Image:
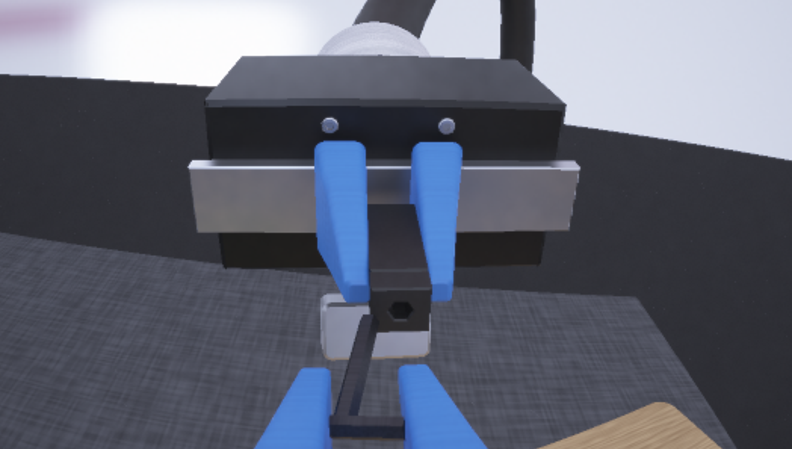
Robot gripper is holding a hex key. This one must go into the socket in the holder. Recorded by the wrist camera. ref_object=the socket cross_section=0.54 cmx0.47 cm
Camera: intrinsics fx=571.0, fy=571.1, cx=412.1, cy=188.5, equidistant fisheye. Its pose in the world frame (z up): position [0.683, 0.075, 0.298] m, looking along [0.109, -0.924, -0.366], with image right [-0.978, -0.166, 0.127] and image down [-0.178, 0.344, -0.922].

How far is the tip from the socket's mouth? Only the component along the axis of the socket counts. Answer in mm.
1 mm
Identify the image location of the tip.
(369, 320)
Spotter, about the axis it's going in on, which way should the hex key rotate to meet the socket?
Clockwise
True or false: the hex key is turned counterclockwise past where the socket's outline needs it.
True
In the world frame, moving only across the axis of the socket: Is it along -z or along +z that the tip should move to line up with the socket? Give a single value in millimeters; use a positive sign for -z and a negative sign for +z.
-3
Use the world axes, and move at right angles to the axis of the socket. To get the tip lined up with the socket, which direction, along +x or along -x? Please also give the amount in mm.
-x, 6 mm
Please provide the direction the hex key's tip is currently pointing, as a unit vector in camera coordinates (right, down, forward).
[0.09, -0.41, 0.91]
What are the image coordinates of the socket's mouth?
(400, 311)
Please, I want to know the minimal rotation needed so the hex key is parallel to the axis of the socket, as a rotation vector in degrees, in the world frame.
[0, 1, 11]
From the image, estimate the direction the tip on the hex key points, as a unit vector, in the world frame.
[0.08, -0.99, 0.06]
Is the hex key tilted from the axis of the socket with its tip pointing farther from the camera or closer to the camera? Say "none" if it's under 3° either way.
none
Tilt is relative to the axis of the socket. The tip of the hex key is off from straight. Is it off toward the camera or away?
away
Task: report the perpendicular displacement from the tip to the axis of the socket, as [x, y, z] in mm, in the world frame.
[-6.4, -1.6, 2.6]
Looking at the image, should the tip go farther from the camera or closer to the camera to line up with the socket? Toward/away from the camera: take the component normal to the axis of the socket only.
closer
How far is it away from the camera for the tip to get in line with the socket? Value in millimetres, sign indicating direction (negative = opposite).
-1
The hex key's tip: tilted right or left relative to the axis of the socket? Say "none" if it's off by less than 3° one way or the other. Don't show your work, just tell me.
right
